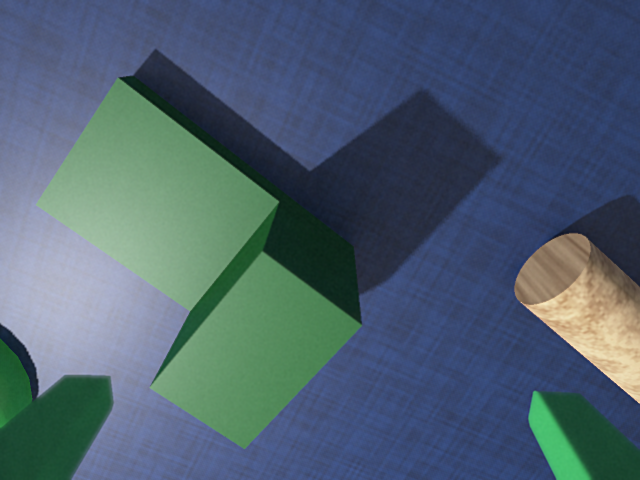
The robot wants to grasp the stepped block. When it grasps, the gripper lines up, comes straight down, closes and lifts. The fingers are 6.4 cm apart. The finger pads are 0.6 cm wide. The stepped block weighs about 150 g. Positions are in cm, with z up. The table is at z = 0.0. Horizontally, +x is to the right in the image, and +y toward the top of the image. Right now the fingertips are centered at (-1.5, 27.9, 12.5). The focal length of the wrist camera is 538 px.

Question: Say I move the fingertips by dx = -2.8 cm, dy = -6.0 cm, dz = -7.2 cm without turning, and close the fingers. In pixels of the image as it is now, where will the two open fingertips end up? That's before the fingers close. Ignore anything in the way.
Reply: (135, 412) and (337, 419)

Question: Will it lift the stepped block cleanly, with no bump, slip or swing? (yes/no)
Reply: no
